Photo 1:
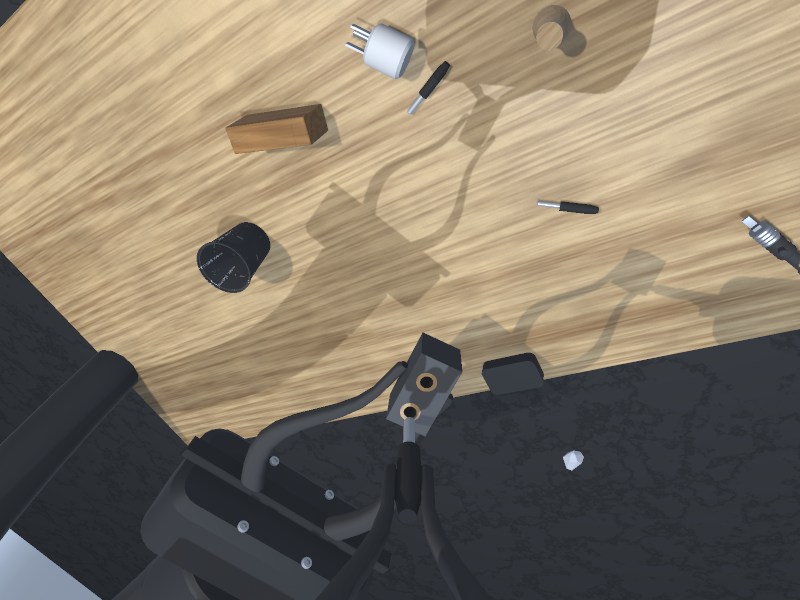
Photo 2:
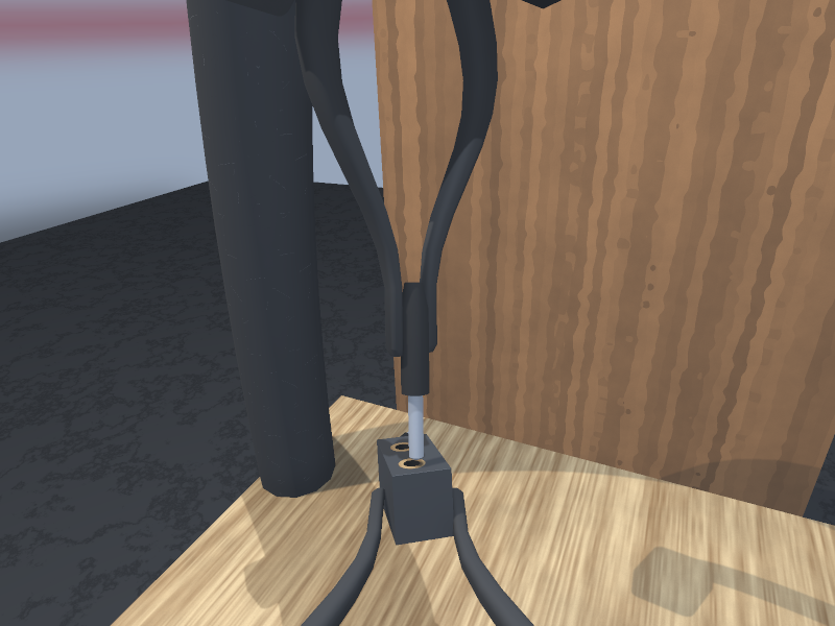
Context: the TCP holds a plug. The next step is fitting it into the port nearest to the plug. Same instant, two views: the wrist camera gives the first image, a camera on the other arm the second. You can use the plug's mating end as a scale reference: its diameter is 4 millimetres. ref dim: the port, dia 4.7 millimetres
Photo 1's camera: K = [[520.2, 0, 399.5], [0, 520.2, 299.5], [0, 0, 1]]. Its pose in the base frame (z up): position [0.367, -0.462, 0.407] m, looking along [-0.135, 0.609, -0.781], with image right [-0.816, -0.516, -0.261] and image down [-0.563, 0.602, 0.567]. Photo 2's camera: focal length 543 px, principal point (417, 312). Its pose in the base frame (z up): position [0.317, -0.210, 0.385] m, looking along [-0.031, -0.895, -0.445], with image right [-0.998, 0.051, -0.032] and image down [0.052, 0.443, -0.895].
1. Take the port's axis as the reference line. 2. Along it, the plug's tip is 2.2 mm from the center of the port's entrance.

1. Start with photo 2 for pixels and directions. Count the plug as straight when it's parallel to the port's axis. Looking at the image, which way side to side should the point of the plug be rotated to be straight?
Right
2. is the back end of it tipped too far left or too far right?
right
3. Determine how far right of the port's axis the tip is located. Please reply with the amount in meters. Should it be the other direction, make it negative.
+0.0013
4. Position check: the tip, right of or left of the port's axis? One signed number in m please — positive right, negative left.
+0.0013
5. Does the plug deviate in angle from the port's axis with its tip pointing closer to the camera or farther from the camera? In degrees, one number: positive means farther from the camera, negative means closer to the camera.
-1
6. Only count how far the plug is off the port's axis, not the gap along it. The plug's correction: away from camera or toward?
Away from the camera.
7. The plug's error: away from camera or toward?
Toward the camera.
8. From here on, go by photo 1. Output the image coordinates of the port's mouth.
(410, 412)
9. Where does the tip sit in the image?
(409, 421)
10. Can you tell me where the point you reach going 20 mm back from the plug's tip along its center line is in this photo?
(408, 455)
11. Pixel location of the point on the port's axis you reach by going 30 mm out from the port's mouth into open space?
(405, 463)
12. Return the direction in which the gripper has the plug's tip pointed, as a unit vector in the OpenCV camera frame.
[0.03, -0.33, 0.94]
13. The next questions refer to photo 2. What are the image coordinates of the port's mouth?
(411, 463)
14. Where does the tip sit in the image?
(416, 458)
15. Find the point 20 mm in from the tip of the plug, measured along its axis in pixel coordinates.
(415, 385)
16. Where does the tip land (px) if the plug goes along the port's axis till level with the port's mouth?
(416, 465)
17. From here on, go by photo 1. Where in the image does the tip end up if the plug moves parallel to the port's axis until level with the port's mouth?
(409, 417)
